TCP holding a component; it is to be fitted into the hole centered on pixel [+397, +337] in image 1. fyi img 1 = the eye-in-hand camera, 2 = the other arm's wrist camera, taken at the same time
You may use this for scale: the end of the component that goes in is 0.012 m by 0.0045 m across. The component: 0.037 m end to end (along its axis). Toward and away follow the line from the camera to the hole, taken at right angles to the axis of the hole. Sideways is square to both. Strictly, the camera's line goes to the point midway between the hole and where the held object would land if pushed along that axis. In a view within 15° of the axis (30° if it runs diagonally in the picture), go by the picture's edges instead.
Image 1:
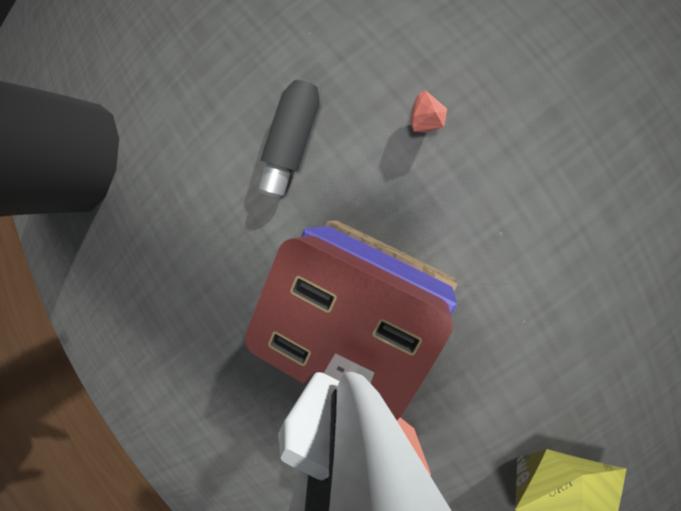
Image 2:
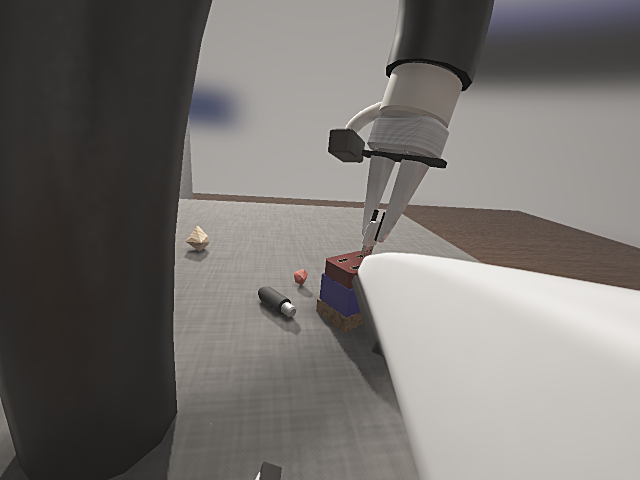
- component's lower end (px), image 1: [351, 368]
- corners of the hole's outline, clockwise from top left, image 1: [381, 320], [420, 339], [412, 353], [374, 334]
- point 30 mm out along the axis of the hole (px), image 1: [382, 384]
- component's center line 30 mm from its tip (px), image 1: [315, 442]
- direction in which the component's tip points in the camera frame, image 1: [0.27, -0.26, 0.93]
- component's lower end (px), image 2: [365, 254]
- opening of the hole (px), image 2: [361, 255]
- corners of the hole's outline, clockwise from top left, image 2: [356, 256], [363, 254], [367, 255], [359, 257]
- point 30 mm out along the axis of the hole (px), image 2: [365, 229]
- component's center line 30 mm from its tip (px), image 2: [374, 228]
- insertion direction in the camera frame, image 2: [-0.09, 0.94, 0.32]
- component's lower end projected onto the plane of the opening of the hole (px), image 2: [364, 260]
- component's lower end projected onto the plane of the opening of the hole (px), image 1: [357, 358]

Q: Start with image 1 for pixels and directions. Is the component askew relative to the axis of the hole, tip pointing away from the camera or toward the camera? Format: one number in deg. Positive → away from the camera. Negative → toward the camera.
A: -9

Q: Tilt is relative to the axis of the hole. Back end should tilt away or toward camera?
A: toward

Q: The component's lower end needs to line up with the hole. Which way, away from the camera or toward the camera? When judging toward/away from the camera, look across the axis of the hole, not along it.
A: toward

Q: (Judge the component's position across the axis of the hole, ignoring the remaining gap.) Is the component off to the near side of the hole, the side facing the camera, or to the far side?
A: far

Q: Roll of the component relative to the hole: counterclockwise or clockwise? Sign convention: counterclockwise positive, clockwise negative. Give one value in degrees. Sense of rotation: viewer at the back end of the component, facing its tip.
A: 0

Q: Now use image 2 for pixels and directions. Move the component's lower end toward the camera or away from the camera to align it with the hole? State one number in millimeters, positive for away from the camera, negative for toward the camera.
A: 13

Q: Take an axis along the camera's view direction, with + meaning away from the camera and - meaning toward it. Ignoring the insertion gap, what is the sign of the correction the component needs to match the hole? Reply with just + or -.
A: +
